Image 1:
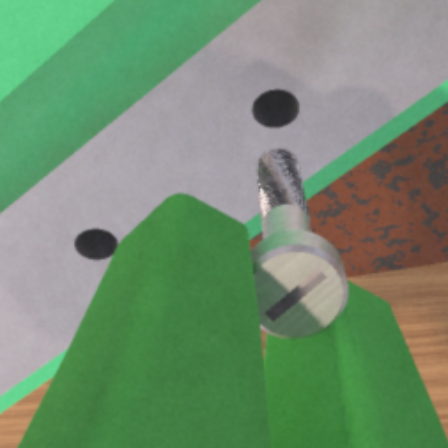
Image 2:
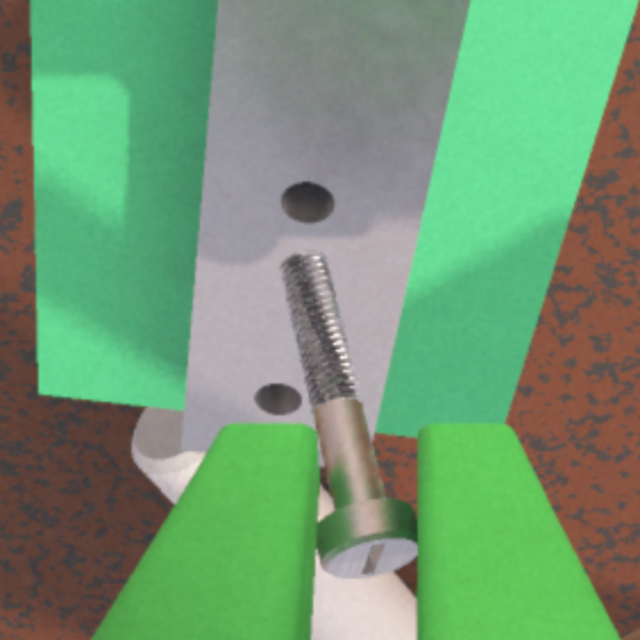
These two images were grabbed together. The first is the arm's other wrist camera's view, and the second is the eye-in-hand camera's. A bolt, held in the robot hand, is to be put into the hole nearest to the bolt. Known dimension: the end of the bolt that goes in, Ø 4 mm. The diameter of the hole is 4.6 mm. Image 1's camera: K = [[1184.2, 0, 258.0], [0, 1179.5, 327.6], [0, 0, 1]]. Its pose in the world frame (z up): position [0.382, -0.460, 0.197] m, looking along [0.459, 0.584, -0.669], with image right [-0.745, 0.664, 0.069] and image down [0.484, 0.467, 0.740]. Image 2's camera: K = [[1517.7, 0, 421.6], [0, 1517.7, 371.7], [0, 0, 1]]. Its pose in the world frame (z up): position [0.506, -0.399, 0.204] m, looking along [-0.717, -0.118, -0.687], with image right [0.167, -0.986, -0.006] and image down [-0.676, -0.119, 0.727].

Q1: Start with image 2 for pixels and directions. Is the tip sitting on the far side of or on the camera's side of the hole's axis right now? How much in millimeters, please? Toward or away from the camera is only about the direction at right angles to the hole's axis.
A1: Camera's side, 0.6 mm

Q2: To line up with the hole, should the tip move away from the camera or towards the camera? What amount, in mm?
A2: Away, 0.6 mm

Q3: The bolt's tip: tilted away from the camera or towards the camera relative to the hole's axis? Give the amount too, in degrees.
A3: Towards, 13°

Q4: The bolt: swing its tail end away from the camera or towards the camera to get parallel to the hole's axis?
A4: Towards

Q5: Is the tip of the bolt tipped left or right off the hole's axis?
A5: Left

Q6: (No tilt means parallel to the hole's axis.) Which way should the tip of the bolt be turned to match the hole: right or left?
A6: Right

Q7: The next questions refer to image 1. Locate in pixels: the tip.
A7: [278, 167]

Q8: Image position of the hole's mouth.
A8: [275, 108]

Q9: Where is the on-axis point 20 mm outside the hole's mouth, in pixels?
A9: [294, 255]

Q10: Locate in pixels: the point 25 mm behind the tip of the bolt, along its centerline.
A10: [294, 288]

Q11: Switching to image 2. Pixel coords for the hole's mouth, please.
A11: [307, 202]

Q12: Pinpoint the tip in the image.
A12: [303, 263]

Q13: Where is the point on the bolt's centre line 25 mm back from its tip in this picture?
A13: [369, 544]

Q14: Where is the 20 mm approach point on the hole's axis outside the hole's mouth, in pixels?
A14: [292, 375]

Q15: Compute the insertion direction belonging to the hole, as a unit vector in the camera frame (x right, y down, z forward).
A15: [0.01, -0.73, 0.69]

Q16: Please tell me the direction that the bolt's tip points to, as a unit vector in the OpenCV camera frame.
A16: [-0.23, -0.85, 0.47]

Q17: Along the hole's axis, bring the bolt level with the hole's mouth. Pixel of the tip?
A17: [308, 197]

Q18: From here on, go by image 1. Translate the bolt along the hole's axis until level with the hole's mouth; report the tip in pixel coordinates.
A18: [271, 112]

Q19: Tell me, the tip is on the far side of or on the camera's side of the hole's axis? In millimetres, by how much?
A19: Far side, 0.3 mm
